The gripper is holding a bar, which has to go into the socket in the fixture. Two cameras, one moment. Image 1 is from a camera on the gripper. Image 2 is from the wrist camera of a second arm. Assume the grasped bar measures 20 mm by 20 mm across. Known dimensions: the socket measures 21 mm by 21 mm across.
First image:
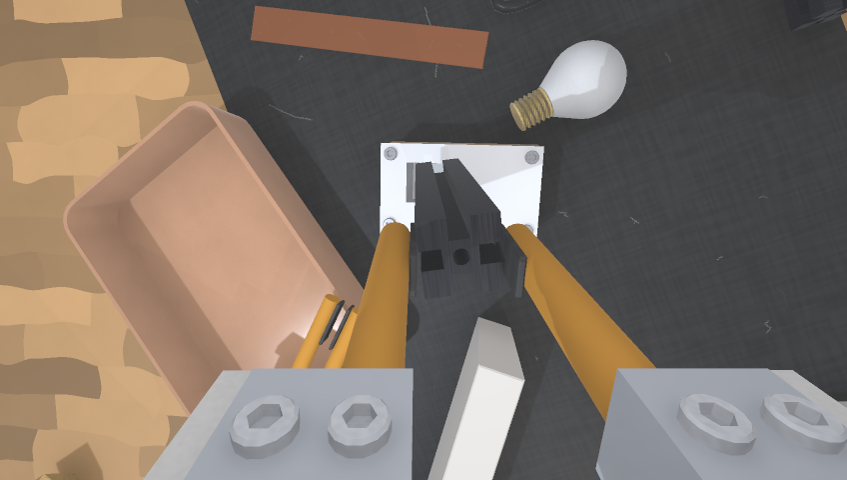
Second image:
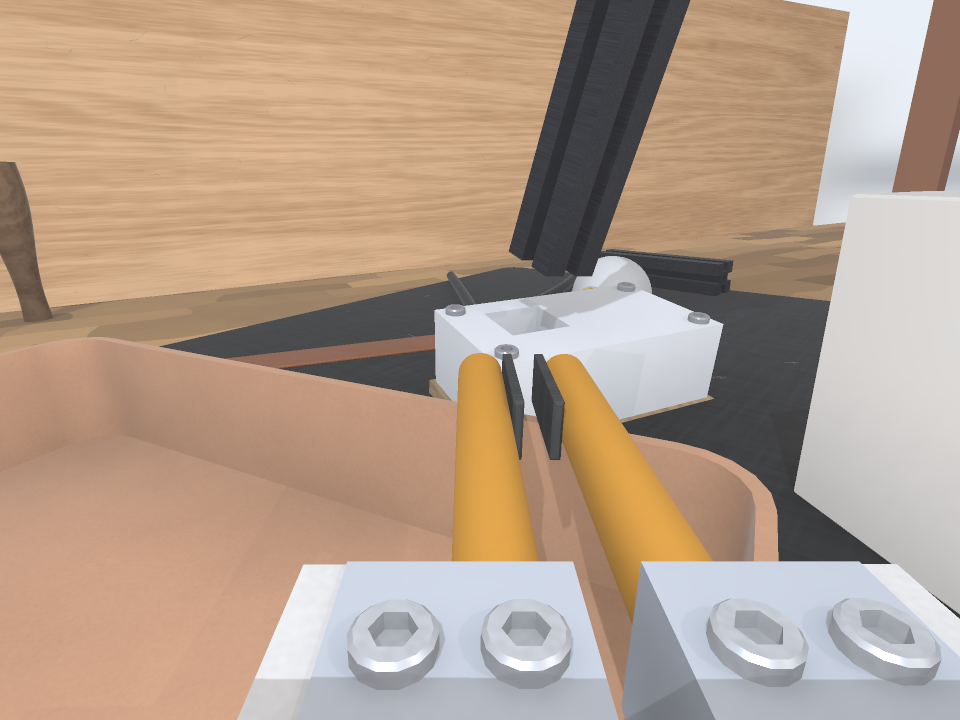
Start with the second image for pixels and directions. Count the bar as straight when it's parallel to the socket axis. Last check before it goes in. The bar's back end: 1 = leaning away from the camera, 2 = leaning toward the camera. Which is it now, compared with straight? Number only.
2

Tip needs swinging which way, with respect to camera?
Toward the camera.

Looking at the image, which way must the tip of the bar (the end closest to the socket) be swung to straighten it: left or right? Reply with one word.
right

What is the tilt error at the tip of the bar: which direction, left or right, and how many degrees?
Left, 13°

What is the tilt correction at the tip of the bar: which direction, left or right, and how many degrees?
Right, 13°

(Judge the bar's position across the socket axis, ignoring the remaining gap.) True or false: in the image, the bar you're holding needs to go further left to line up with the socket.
True

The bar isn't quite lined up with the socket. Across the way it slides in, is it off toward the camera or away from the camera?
away

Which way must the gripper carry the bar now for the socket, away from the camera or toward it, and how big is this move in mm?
Toward the camera, 6.1 mm.

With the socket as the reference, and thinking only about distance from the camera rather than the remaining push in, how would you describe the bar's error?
Further from the camera than the target
